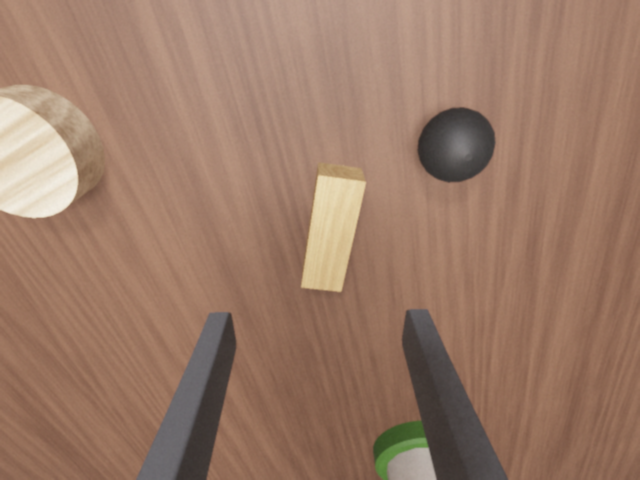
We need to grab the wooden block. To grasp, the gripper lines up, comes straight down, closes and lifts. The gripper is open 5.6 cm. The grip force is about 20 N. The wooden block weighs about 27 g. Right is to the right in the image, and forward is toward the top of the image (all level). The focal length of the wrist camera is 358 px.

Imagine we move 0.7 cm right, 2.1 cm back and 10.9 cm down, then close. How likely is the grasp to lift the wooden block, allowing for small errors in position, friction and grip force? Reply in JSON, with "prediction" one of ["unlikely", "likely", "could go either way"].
{"prediction": "likely"}
